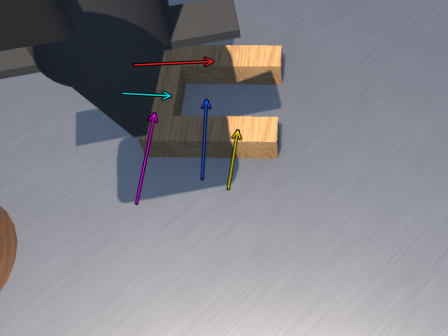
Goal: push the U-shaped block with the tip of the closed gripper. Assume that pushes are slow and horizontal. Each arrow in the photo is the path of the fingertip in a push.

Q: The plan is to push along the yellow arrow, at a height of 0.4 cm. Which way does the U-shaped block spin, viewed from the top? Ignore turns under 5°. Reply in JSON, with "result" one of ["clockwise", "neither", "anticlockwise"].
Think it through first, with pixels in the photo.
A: The push goes from (228, 188) to (237, 130).
In the photo, it goes mostly up.
The center of mass is at (206, 99). Projected to the push's height, it's at (207, 104).
The push's line passes right of the center of mass.
Pushing up, right of the center of mass, turns it counterclockwise.
Answer: {"result": "anticlockwise"}
